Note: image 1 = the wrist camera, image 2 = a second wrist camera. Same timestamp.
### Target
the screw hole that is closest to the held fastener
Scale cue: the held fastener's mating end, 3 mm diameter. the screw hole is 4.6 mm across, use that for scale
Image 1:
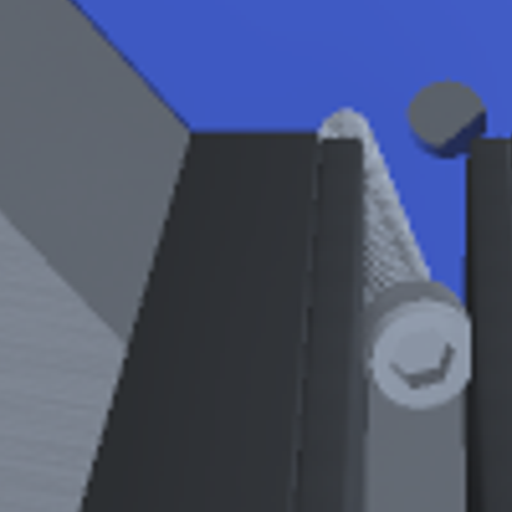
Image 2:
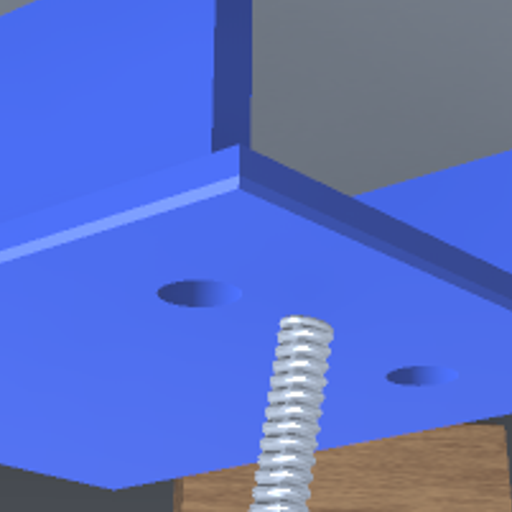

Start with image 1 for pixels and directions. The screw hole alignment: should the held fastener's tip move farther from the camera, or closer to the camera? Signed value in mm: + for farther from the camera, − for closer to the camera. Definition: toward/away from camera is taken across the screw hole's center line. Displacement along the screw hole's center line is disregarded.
-0.5
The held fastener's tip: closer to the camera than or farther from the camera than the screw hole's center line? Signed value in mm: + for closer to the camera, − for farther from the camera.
-0.5
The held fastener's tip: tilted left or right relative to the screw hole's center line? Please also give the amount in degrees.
left, 10°
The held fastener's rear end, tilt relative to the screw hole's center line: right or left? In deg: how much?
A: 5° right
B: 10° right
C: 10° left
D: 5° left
B
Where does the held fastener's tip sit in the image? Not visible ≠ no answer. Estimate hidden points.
[344, 134]
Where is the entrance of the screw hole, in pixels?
[446, 119]
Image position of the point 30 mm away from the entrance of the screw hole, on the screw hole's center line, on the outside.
[462, 393]
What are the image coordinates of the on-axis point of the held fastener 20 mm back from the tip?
[402, 301]
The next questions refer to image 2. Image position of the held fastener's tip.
[307, 324]
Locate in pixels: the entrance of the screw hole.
[199, 293]
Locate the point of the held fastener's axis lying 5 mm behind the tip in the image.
[292, 424]
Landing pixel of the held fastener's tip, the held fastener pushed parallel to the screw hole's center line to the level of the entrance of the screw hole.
[306, 292]
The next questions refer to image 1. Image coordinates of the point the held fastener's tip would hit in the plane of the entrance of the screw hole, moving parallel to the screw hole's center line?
[345, 124]
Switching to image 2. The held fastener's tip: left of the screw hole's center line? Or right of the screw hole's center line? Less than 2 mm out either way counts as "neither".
right
